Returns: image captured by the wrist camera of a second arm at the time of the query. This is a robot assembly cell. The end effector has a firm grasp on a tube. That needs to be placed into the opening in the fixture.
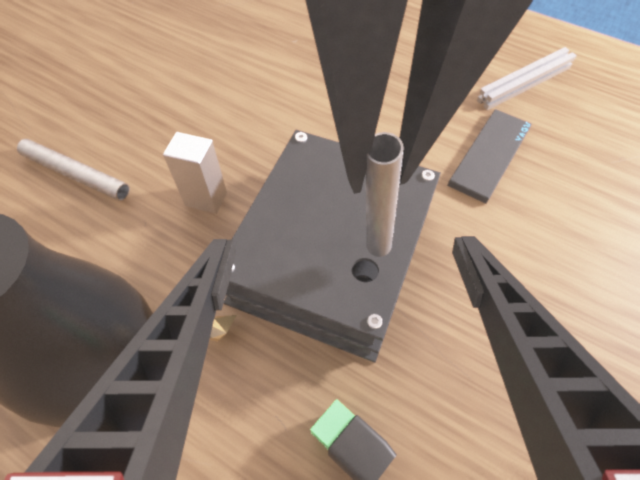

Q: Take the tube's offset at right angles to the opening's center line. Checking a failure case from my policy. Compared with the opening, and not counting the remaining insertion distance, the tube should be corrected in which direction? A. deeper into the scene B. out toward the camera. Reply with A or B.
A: B
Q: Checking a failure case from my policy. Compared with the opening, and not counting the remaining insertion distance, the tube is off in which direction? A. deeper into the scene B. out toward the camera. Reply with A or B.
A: A
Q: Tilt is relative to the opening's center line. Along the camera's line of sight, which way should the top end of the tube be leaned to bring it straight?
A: Away from the camera
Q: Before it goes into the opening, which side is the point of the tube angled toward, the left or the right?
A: It's angled toward the right.
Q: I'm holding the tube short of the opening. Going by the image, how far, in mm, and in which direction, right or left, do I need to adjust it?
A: 3.9 mm, left
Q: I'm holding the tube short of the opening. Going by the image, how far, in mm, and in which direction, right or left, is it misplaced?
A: 3.9 mm, right
